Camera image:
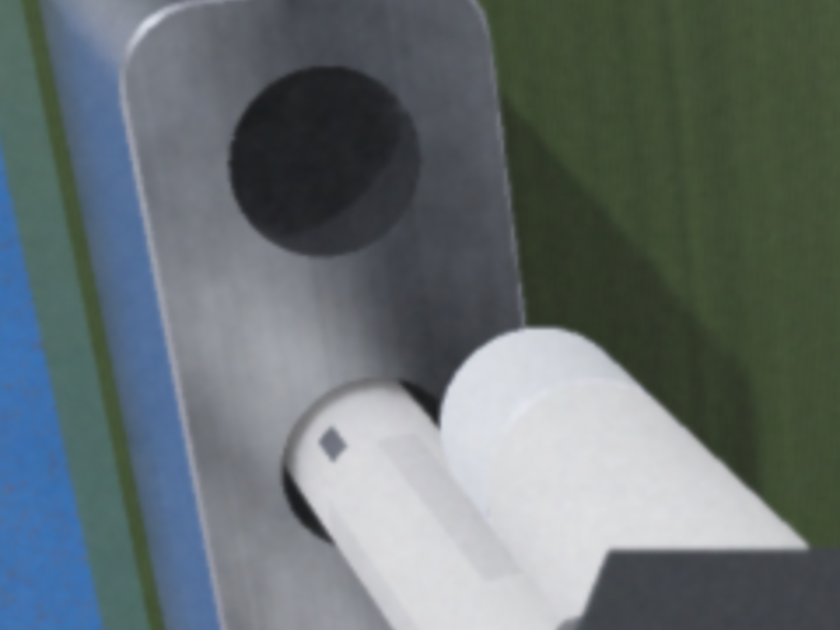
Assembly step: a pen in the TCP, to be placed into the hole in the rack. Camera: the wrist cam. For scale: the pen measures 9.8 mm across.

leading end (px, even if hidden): (532, 418)
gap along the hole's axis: 41.2 mm

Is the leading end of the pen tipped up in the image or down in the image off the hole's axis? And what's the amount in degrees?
down, 4 degrees
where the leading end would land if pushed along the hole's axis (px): (332, 207)
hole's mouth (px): (326, 162)
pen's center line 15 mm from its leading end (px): (609, 506)

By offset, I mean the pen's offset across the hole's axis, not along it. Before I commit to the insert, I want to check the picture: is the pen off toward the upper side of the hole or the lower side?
It's off toward the lower side in the picture.

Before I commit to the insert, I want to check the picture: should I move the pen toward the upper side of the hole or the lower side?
Move it toward the upper side in the picture.

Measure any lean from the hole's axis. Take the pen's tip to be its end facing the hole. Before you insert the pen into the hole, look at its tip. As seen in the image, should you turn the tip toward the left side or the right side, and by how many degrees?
The left side, 4 degrees

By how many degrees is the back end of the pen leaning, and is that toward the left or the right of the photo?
4°, toward the left.
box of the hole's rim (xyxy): [228, 65, 420, 257]
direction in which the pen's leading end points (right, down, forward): [-0.33, -0.33, 0.88]
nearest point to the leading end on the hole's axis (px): (525, 363)
